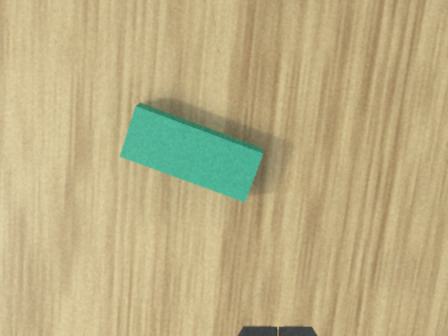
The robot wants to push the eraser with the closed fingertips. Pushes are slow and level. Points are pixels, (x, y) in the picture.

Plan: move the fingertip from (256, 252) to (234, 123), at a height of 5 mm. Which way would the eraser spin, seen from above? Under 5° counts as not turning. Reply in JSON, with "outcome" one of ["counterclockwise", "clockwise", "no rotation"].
{"outcome": "counterclockwise"}
